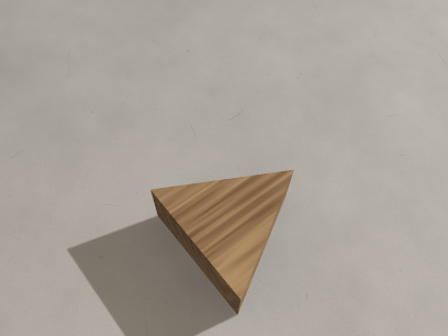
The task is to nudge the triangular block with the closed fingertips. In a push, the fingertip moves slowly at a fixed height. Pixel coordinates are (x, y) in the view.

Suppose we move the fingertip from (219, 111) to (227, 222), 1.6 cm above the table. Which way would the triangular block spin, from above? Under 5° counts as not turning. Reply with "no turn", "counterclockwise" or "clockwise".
no turn
